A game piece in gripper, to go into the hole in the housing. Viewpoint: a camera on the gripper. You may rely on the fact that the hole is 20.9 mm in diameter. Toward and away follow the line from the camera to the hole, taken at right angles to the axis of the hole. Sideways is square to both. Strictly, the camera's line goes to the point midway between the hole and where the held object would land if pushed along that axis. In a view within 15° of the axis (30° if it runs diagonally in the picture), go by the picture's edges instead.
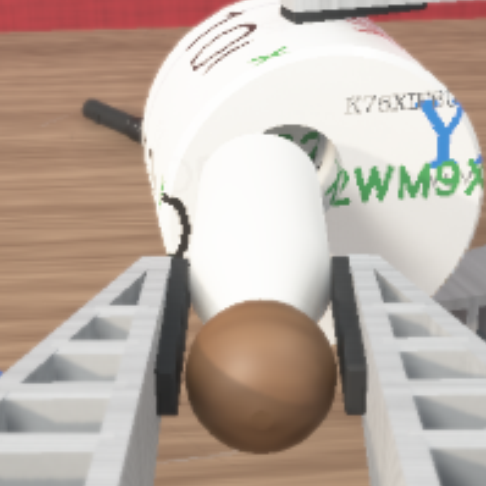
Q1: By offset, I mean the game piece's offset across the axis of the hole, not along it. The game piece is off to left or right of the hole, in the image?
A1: Left

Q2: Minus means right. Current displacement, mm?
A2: 5 mm

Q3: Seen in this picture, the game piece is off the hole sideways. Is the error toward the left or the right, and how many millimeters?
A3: Toward the left, 5 mm

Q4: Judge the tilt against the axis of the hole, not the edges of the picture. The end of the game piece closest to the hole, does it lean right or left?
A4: It leans right.

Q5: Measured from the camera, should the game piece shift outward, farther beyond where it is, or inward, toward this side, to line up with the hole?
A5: Outward

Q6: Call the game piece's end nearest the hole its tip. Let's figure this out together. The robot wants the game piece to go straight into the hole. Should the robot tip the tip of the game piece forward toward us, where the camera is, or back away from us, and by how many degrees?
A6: Forward toward us, 4 degrees.
